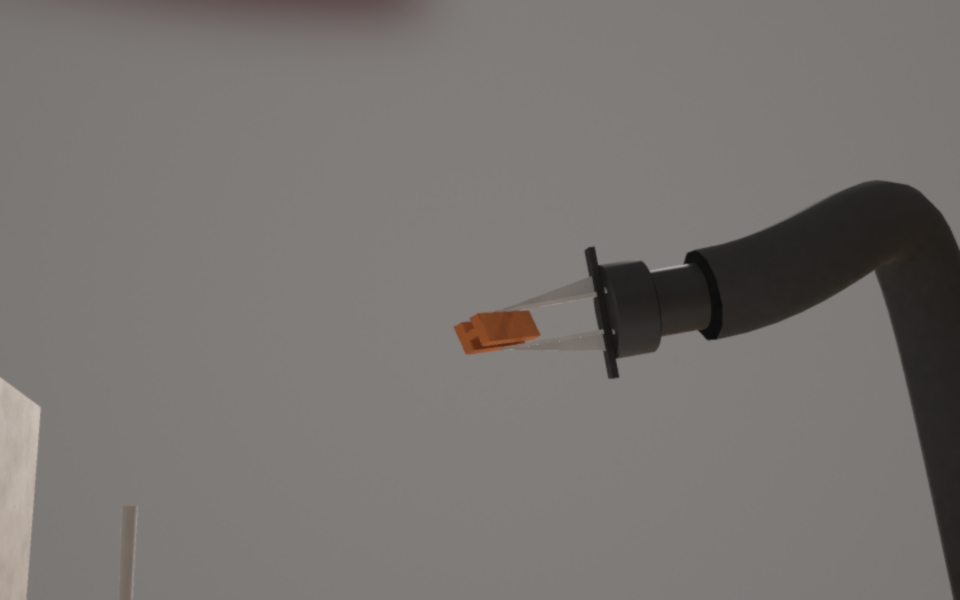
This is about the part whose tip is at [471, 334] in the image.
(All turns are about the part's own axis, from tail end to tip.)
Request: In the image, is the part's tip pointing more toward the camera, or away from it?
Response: toward
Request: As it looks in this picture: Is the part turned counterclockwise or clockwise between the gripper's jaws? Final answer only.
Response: counterclockwise
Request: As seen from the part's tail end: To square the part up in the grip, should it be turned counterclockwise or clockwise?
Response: counterclockwise
